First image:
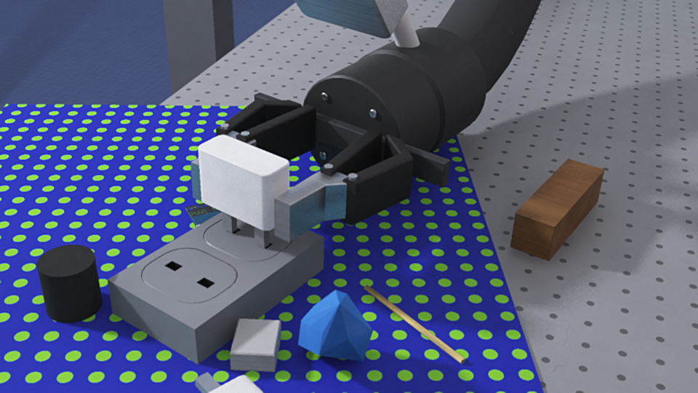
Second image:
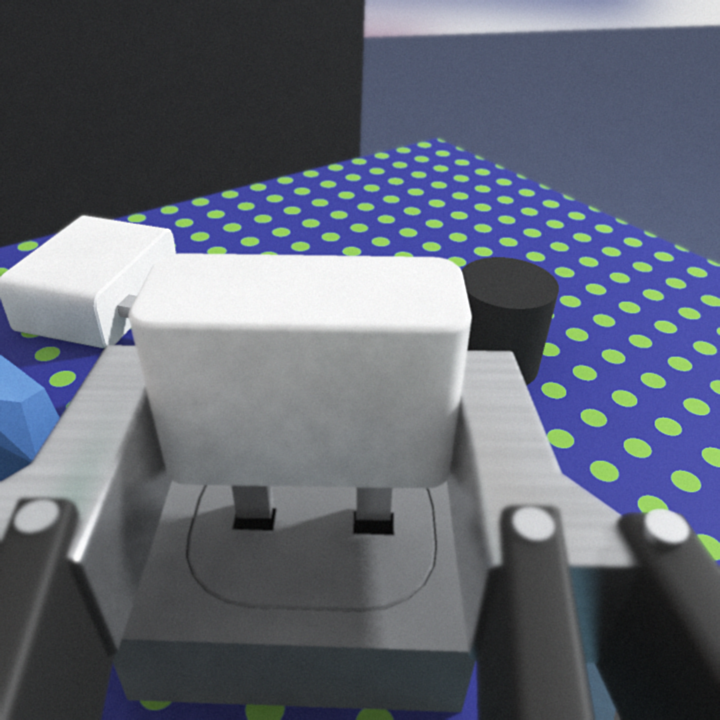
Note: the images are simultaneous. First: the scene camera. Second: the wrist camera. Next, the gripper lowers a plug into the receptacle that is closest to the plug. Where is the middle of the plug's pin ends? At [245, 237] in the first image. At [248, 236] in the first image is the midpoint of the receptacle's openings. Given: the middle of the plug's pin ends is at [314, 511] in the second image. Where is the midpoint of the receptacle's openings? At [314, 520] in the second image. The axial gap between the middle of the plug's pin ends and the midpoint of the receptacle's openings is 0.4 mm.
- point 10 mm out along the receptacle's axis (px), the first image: [247, 220]
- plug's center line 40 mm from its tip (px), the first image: [243, 170]
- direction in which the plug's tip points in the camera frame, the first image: [-0.04, 0.85, 0.52]
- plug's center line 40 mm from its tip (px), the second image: [305, 338]
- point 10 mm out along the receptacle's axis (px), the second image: [313, 484]
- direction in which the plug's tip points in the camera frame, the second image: [-0.01, 0.79, 0.62]
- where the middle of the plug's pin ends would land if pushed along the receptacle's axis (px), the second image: [314, 513]
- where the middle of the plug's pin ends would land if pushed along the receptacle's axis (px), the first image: [245, 238]

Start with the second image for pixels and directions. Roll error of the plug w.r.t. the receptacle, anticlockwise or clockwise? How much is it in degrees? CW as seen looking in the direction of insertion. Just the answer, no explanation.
anticlockwise, 1°

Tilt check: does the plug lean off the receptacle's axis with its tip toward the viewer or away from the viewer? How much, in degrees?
0°

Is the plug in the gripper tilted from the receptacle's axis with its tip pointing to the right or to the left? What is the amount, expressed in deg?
right, 1°

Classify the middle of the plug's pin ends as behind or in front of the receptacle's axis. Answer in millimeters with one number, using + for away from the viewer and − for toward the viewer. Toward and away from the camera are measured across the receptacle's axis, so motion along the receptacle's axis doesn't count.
2

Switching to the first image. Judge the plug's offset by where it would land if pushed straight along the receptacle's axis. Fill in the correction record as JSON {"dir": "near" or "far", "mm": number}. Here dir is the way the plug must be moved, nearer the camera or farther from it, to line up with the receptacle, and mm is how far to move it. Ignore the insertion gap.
{"dir": "far", "mm": 1}
